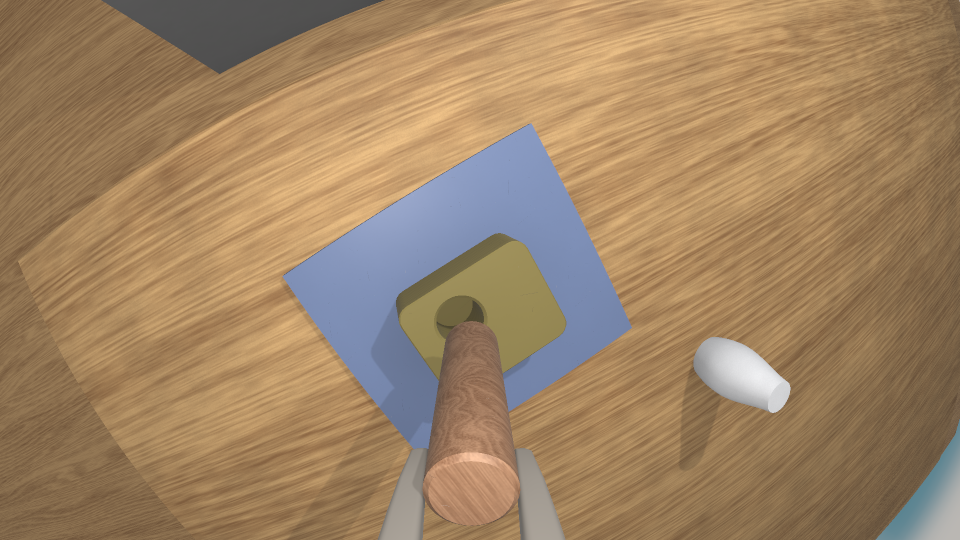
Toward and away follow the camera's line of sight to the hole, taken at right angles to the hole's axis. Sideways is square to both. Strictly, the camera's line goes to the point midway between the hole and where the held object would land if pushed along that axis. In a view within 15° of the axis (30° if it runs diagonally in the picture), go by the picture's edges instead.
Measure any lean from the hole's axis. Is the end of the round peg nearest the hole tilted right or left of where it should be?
right

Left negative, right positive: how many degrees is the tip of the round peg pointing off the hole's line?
10°

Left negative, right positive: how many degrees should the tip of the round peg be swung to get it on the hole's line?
-10°

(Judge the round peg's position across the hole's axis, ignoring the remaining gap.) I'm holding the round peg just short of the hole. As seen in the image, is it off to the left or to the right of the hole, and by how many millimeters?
To the left, 1.4 mm

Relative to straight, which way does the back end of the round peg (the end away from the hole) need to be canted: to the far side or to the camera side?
Far side

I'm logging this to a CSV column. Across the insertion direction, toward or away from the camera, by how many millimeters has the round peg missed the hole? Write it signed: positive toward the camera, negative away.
-2.5

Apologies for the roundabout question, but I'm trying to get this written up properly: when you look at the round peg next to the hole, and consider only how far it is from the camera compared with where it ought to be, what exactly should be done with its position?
Move it closer to the camera
